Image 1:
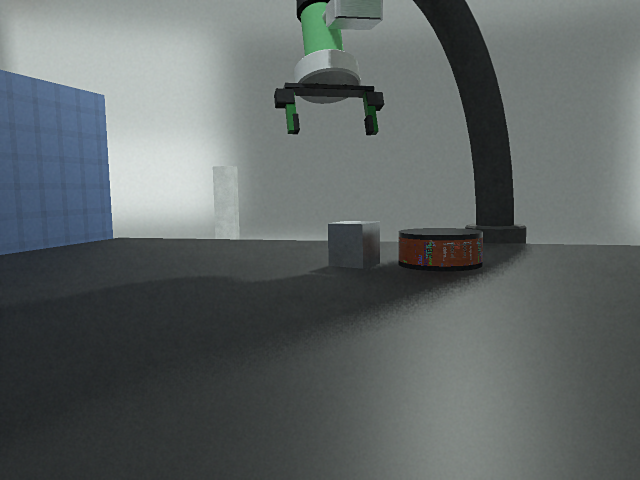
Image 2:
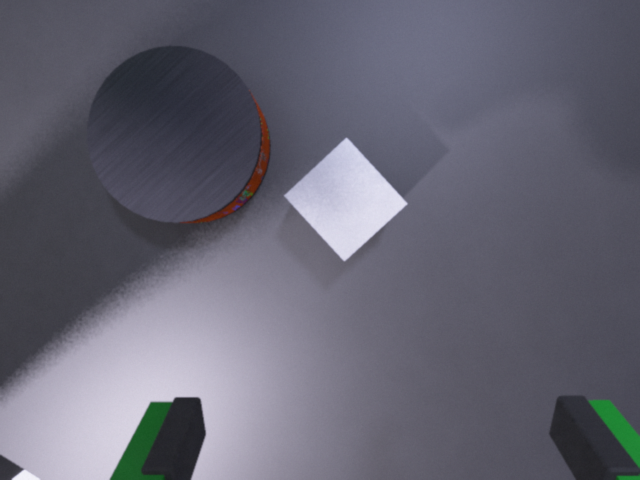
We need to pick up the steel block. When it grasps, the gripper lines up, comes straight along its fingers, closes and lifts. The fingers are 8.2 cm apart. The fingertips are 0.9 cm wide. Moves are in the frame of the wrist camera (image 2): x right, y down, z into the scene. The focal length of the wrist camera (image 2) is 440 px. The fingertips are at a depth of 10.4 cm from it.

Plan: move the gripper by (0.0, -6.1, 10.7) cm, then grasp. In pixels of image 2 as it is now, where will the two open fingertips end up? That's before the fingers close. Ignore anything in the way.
(262, 199) and (433, 197)

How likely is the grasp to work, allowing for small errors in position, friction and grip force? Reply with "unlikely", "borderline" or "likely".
likely
